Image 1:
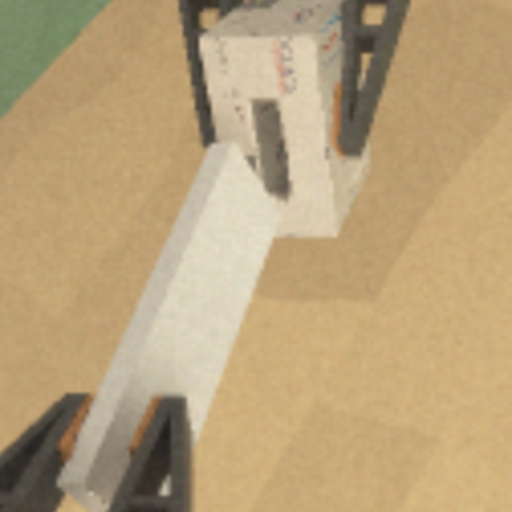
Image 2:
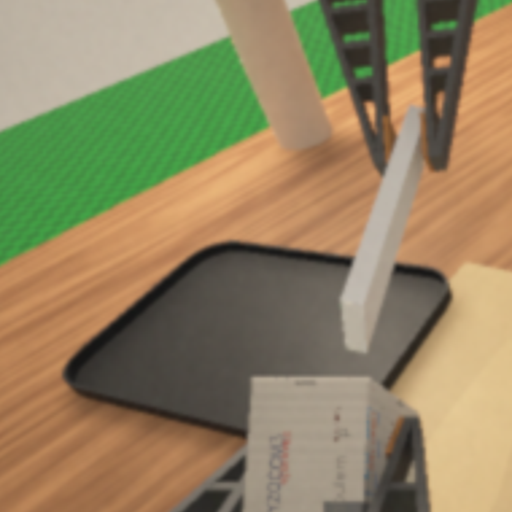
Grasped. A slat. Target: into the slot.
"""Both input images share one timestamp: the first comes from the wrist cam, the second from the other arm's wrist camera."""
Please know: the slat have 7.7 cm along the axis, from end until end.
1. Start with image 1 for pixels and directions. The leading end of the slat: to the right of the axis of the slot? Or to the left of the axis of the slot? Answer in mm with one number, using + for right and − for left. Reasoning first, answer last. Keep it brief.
Tip at (247, 180), slot at (270, 149)
Gap along the axis ≈ 17.8 mm
Pushed straight in, it lands at (270, 149)
Its miss has a component of 0.0 px left
Scale that way ≈ 4.42 px/mm
Offset = 0.0 / 4.42 = 0.0 mm
So: 0.0

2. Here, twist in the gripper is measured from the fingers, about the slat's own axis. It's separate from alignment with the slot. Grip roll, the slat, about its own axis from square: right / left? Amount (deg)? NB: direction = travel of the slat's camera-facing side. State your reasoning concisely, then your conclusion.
Across its tip, its midline runs from (236, 182) to (259, 178)
Square in the fingers, that would run from (235, 178) to (260, 182)
So it's rolled about 19° left
So: 19° left

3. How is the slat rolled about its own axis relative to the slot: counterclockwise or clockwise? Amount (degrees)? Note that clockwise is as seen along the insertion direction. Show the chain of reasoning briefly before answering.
Across its tip, its midline runs from (236, 182) to (259, 178)
Matched to the slot, that would run from (235, 179) to (260, 181)
So it's rolled about 13° counterclockwise
So: 13° counterclockwise

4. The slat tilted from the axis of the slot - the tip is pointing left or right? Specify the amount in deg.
4° right

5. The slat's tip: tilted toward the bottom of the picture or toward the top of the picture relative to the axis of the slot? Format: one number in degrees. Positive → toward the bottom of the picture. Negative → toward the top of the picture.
-22

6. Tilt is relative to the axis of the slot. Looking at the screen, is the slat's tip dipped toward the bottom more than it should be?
No
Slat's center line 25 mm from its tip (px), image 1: (209, 272)
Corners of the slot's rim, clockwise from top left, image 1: (249, 101), (277, 100), (290, 195), (264, 195)
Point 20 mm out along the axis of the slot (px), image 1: (244, 184)
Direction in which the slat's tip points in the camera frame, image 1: [0.18, -0.83, 0.53]
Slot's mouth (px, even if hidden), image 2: (350, 397)
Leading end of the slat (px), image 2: (354, 328)
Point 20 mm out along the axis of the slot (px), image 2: (354, 320)
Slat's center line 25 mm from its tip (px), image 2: (377, 256)
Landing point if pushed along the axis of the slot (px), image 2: (350, 397)
